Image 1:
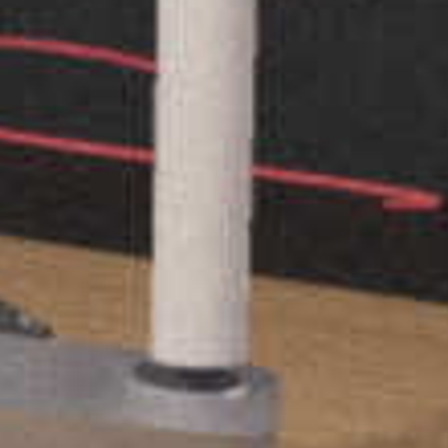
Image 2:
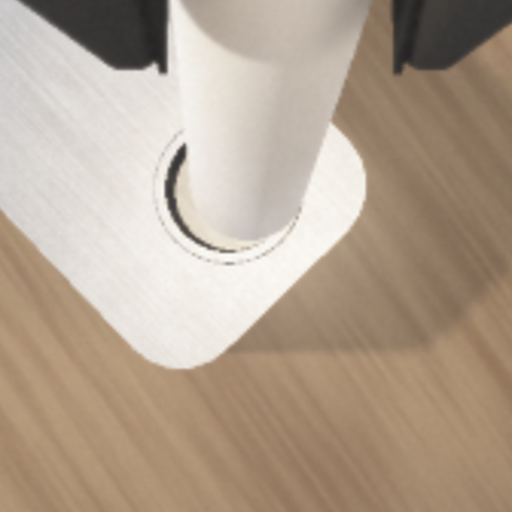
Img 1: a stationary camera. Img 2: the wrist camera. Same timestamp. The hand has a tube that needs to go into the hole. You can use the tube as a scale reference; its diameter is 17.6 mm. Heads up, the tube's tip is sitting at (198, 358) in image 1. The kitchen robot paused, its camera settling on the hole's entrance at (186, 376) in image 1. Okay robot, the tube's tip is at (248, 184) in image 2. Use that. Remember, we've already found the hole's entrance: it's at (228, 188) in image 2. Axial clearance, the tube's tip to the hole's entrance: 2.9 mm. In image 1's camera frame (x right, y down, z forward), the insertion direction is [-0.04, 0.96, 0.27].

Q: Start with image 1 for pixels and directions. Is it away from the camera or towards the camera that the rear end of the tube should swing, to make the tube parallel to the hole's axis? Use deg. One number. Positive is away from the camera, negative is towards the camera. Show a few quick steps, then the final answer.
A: If it were straight, the tube would be seen about 73° from end-on
It's seen about 81° from end-on
Its rear end leans 81 - 73 = 8° away from the camera, so its tip points towards the camera
Answer: -8
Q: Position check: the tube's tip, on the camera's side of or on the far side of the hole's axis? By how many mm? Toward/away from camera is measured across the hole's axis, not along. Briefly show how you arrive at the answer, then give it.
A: Tip at (198, 358), hole at (186, 376)
Gap along the axis ≈ 2.9 mm
Pushed straight in, it lands at (197, 373)
Its miss has a component of 4.1 px away from the camera
Scale that way ≈ 1.58 px/mm
Offset = 4.1 / 1.58 = 2.6 mm
Answer: 2.6 mm to the far side
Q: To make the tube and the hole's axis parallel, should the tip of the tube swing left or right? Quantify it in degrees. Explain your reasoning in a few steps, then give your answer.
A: Tip at (198, 358)
50 mm back along its center line: (204, 97)
If it were straight, that would be at (224, 104)
The difference has a component of 20.3 px left
At about 5.44 px/mm, that's 20.3 / 5.44 = 3.7 mm
Its rear end leans asin(3.7 / 50) = 4° that way, so its tip points right
Answer: 4° left
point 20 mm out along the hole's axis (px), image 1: (196, 275)
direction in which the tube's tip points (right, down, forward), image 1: [0.00, 0.99, 0.12]
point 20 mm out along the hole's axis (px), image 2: (223, 185)
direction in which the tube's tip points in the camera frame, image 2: [-0.04, 0.24, 0.97]
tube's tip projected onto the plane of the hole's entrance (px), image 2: (248, 184)
